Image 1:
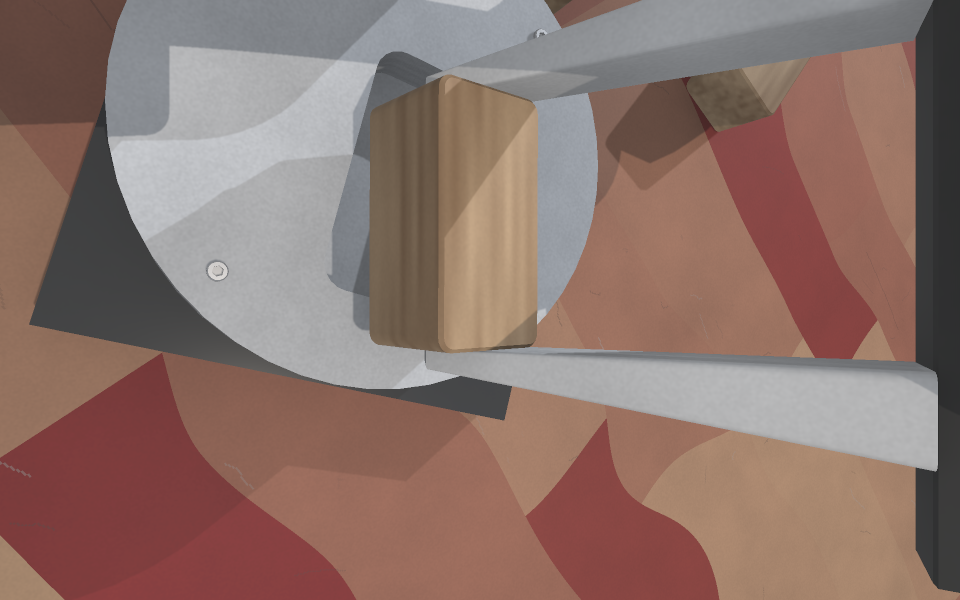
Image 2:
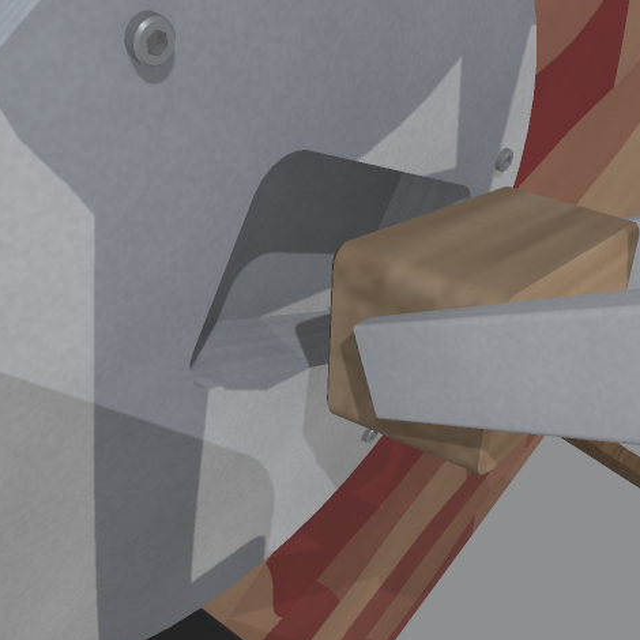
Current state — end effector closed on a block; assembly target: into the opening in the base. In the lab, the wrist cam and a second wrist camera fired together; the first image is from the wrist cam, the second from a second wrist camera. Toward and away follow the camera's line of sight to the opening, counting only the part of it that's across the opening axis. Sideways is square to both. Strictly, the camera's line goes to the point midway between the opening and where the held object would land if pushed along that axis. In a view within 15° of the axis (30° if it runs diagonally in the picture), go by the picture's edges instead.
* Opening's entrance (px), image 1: [417, 184]
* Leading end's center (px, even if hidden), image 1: [417, 230]
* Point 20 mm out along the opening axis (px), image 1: [454, 166]
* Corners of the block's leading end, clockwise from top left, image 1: [371, 109], [459, 130], [459, 337], [370, 341]
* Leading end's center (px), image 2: [427, 287]
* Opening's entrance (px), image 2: [355, 273]
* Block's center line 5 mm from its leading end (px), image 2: [455, 296]
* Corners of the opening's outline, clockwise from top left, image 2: [274, 142], [479, 188], [402, 348], [175, 396]
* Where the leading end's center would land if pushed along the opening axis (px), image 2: [396, 267]
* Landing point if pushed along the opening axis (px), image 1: [408, 232]

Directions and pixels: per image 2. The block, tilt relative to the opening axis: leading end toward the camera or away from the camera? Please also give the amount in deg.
Away, 6.8 degrees

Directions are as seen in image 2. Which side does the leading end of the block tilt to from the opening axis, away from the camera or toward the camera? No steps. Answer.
Away

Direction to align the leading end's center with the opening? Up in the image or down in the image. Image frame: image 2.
Down

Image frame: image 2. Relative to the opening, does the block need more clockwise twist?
Yes.

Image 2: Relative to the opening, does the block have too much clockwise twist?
No.

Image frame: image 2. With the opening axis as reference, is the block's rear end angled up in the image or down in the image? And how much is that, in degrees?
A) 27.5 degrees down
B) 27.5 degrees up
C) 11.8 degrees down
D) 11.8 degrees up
D

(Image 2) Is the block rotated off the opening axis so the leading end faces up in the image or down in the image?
Down

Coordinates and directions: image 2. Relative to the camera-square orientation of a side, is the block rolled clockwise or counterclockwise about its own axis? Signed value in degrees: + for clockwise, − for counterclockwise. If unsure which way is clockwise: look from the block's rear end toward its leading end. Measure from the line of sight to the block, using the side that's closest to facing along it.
-24.4

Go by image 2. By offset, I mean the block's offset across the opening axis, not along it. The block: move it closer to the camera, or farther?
Closer

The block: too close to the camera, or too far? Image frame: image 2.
Too far

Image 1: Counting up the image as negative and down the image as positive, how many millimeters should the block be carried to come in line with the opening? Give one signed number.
-9 mm

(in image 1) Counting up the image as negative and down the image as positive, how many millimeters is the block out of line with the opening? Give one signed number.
+9 mm

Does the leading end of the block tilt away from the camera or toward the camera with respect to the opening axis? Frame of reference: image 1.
Toward

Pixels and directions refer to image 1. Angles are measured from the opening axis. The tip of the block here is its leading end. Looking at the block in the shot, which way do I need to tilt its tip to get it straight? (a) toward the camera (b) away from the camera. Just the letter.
b
